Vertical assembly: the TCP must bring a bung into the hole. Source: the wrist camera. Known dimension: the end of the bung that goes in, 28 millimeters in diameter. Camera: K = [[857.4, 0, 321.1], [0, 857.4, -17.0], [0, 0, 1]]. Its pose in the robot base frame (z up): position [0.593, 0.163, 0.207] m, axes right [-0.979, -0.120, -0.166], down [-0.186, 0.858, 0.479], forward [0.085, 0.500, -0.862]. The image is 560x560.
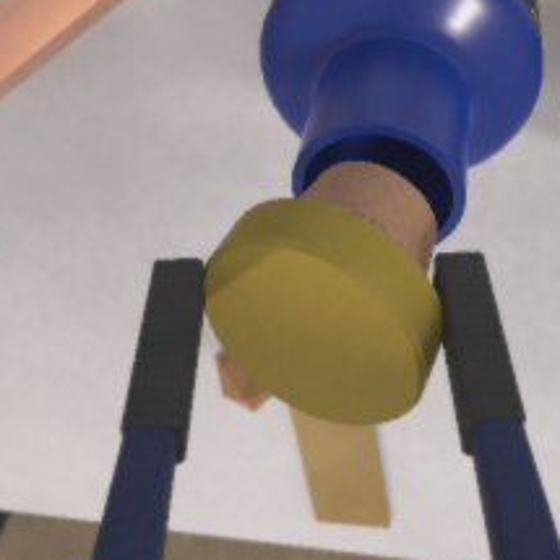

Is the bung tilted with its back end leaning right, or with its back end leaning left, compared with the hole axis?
Left
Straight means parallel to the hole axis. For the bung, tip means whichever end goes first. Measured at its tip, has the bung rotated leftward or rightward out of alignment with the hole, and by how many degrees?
Rightward, 14.7°
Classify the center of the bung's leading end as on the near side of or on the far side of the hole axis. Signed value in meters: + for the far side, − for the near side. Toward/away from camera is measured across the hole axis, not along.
0.000
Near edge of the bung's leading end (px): (381, 166)
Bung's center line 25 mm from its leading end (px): (317, 317)
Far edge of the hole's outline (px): (368, 248)
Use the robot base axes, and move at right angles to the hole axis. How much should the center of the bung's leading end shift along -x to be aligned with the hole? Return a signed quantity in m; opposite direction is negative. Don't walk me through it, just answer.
0.000
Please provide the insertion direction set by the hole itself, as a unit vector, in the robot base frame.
[0.00, 0.00, -1.00]
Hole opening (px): (377, 194)
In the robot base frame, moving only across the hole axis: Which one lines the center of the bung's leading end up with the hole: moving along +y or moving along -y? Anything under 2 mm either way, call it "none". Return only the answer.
none
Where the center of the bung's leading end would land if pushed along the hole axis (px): (377, 193)
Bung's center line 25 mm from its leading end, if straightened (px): (355, 327)
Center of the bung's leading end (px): (373, 215)
